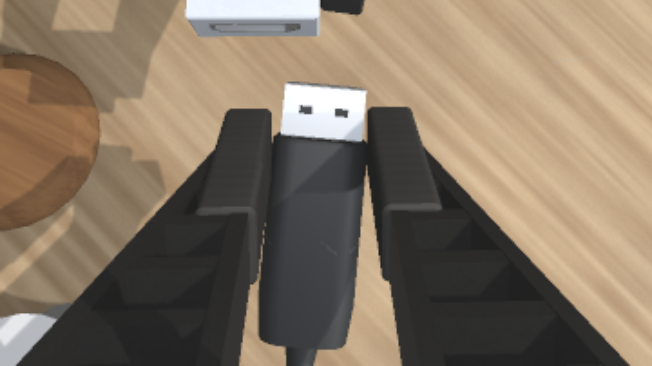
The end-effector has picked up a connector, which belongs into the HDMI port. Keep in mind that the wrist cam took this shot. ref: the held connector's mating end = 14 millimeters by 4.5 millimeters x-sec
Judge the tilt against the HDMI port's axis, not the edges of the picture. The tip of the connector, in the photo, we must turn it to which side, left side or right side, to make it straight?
left
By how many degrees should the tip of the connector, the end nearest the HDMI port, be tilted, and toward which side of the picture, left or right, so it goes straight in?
5° to the left
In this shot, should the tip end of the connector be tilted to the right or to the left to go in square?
It should be tilted to the left.
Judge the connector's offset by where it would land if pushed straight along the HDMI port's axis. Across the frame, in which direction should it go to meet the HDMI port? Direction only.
left
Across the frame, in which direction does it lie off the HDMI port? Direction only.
right
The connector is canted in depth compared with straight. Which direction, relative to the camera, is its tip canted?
Toward the camera
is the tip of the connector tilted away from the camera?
no
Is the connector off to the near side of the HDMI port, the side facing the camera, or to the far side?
far
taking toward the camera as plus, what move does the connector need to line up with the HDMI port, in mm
+2.6 mm
